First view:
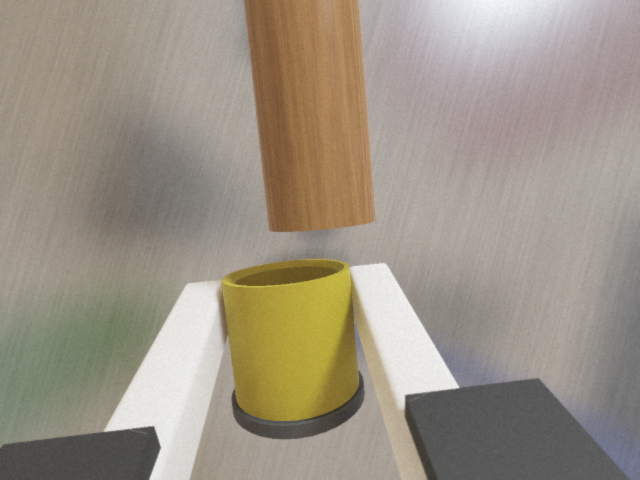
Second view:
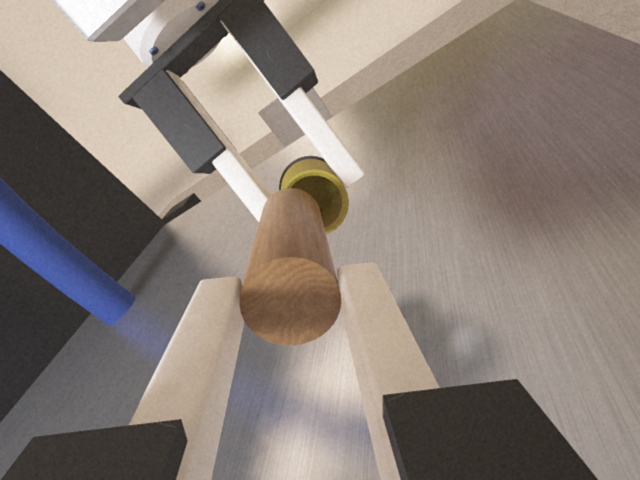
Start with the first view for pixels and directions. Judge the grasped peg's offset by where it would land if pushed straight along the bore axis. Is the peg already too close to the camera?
Yes
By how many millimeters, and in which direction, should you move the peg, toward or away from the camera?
5.9 mm away from the camera
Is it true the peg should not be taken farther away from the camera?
No
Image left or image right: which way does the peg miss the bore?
Image right
